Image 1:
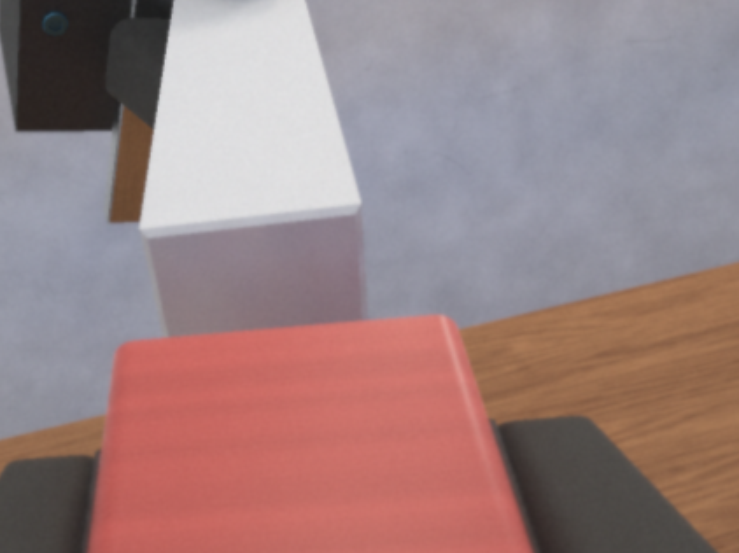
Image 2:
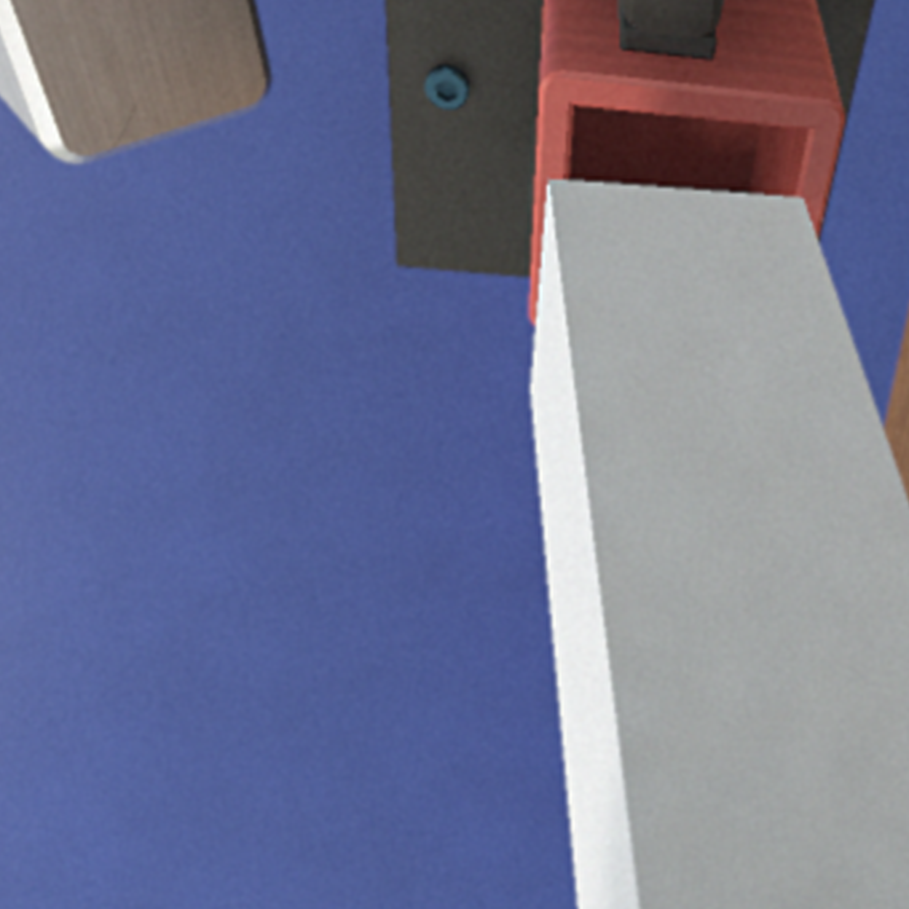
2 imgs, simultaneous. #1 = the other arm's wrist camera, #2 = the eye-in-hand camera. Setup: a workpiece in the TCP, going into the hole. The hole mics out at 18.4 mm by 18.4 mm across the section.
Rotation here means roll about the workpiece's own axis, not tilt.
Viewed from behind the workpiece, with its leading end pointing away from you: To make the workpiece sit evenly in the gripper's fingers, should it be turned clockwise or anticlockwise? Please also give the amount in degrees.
17.2 degrees anticlockwise
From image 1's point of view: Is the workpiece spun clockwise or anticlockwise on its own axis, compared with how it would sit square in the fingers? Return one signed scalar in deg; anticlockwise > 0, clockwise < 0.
+17.2
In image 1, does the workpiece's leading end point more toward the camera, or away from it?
toward
